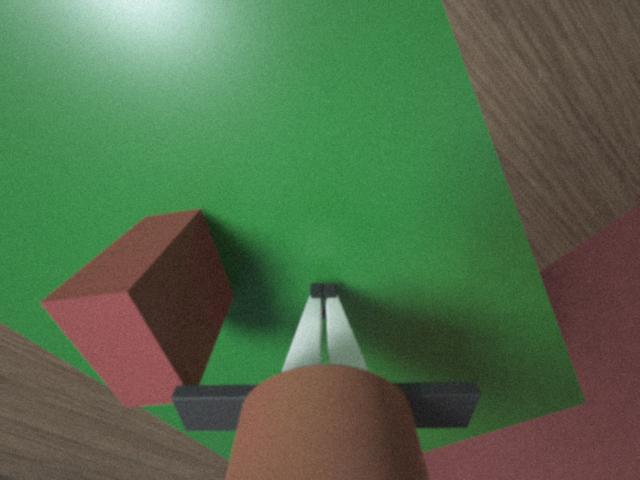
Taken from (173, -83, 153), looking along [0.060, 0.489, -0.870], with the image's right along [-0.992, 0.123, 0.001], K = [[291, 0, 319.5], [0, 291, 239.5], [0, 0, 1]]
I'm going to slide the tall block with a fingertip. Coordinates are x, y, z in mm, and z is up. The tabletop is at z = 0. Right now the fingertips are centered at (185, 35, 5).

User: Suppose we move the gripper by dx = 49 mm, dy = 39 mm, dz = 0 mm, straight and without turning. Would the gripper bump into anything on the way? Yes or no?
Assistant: No
